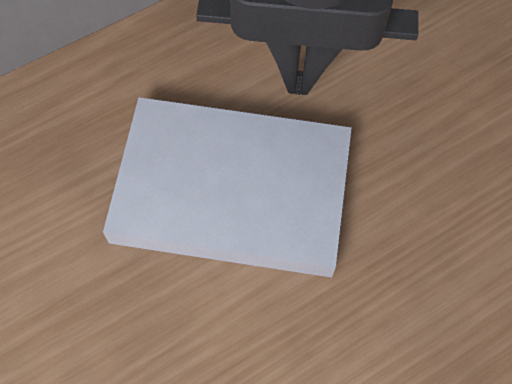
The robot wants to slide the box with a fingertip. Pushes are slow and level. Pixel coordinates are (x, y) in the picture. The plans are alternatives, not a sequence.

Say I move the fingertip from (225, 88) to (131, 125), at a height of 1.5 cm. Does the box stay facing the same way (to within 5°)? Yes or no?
No

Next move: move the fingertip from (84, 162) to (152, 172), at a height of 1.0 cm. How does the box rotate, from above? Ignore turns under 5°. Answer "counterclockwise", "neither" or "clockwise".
neither

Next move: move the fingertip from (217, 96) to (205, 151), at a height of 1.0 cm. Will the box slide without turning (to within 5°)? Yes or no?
No

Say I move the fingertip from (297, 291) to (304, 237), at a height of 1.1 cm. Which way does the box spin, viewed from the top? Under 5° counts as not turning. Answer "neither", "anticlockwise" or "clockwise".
anticlockwise

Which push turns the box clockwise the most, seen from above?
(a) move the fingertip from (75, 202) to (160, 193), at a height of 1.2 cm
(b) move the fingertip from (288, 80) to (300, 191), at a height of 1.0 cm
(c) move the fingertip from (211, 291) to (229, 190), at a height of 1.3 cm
(b)

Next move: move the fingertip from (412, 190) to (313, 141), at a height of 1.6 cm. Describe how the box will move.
It slides, and turns counterclockwise by about 15° (seen from above).

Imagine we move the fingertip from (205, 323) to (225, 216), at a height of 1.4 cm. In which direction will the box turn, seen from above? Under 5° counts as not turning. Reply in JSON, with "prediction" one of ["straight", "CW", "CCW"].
{"prediction": "straight"}

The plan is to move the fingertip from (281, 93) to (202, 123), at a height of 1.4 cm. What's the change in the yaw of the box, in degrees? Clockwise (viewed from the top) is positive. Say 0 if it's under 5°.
-11

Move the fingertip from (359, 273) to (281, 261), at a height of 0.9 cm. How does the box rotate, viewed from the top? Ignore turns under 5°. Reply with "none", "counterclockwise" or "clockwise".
clockwise

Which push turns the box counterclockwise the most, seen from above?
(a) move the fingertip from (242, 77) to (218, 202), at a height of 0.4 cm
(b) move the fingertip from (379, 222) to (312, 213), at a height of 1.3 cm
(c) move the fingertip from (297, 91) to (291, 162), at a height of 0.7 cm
(a)

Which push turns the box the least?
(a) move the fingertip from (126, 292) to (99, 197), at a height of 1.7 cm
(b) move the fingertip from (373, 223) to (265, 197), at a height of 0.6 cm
(b)
